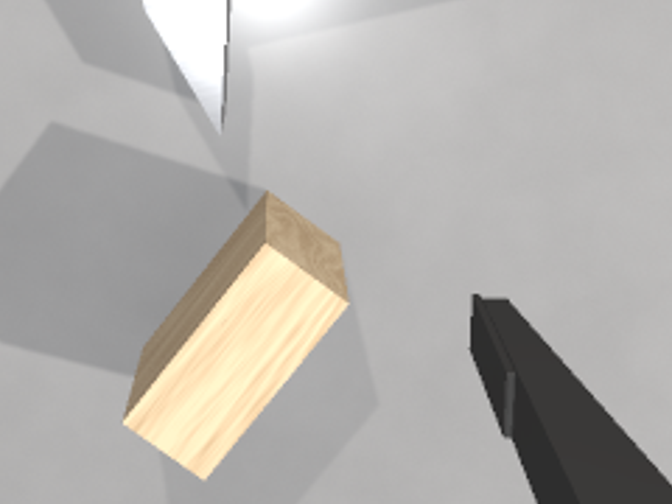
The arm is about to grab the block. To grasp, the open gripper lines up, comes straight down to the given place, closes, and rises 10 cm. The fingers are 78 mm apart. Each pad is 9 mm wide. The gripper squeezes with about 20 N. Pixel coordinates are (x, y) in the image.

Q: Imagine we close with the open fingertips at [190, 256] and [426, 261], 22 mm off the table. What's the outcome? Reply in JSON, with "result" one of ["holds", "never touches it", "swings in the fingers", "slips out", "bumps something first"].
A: {"result": "slips out"}
